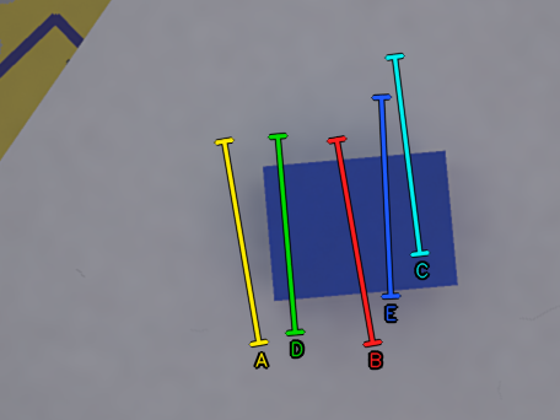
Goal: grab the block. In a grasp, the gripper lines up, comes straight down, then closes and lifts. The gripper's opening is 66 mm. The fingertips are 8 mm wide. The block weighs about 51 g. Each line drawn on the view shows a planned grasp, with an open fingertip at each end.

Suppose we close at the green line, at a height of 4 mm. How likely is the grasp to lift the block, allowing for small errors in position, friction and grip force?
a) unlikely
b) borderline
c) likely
c
